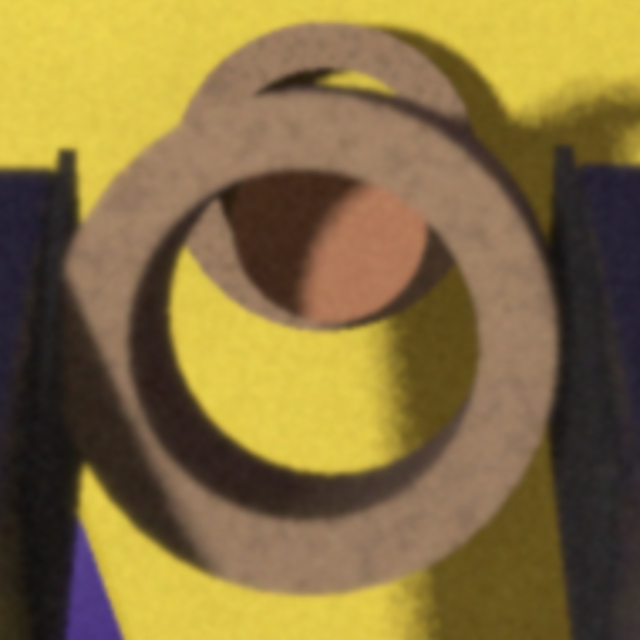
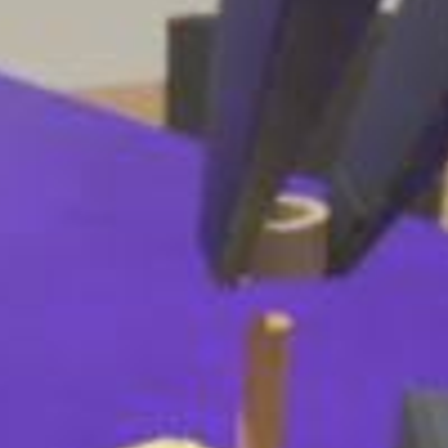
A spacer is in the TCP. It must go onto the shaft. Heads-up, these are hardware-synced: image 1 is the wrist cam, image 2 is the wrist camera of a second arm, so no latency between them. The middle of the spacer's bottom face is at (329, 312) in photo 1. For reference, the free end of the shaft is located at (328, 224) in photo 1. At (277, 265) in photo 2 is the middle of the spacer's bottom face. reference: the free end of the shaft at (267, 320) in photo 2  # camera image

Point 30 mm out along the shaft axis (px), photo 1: (332, 275)
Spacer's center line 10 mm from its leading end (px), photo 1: (308, 338)
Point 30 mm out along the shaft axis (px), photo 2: (275, 194)
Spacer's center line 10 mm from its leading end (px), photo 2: (276, 223)
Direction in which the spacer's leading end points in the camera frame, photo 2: [0.09, 0.91, 0.39]
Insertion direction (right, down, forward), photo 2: [-0.01, 0.93, 0.36]
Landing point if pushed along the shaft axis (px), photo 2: (273, 325)
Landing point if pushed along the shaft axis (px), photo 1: (328, 284)
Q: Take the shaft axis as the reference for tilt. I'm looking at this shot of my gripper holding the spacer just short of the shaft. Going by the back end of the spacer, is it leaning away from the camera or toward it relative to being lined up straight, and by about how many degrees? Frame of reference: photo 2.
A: Toward the camera, 3°
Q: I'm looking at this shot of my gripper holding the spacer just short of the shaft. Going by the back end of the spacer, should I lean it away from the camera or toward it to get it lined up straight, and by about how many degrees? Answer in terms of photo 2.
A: Away from the camera, 3°
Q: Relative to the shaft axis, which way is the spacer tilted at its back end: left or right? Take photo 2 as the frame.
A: Left
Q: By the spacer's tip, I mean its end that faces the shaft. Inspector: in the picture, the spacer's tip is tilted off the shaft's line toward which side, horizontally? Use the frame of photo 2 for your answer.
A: Right
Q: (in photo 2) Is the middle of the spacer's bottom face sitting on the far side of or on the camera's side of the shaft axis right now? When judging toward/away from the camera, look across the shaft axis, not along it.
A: Camera's side
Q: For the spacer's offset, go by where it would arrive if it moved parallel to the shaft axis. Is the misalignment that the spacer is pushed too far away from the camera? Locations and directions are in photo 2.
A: No
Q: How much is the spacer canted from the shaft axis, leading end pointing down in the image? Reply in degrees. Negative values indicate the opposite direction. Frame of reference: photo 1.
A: -1
